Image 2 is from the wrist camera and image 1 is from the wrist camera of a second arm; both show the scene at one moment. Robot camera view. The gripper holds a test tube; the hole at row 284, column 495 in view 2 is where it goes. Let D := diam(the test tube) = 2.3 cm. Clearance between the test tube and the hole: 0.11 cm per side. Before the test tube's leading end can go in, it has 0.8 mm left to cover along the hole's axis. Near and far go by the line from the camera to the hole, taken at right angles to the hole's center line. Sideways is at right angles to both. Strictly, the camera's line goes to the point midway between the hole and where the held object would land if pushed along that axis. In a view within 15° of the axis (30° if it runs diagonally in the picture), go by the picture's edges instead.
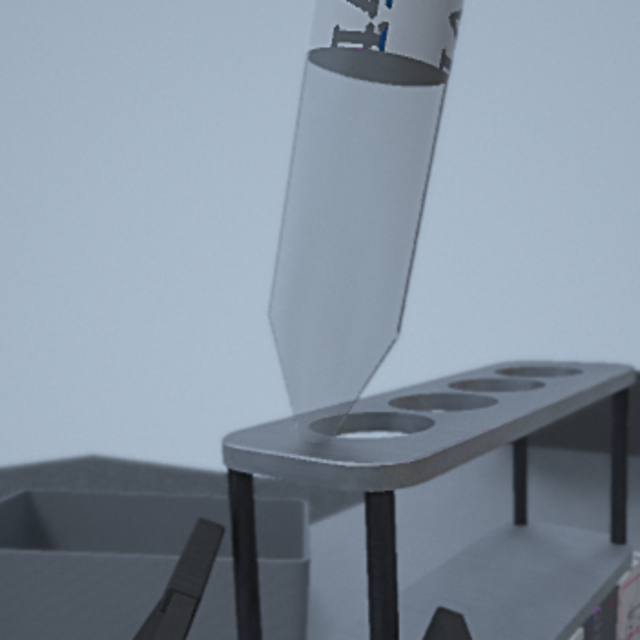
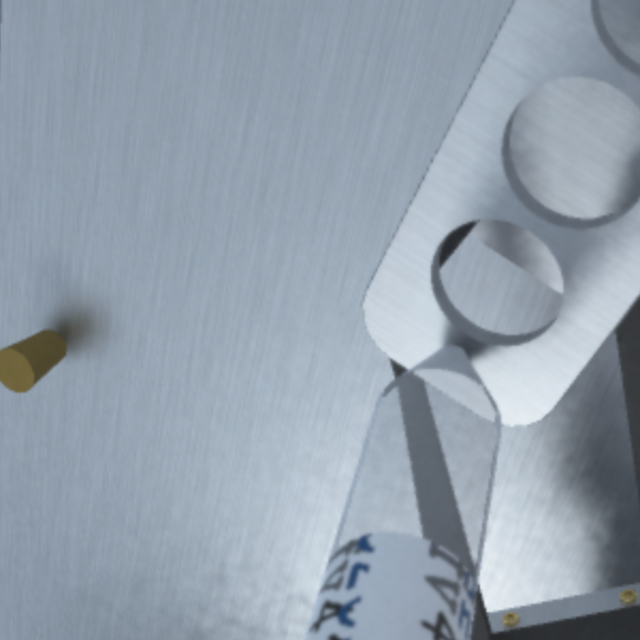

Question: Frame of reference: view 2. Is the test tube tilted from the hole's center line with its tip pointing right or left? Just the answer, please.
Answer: left

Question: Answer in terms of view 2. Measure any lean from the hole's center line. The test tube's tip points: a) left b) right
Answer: a

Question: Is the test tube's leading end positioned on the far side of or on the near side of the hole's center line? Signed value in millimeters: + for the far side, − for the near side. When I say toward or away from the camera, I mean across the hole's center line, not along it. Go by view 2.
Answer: 18.1
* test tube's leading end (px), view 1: (314, 437)
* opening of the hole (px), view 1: (371, 423)
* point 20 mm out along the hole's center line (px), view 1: (367, 323)
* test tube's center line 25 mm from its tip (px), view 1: (337, 299)
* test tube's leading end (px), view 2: (452, 357)
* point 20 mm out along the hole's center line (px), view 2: (457, 337)
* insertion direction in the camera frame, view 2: [0.42, -0.58, 0.70]
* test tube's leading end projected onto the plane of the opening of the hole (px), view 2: (453, 355)
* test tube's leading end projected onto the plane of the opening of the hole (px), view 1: (314, 442)
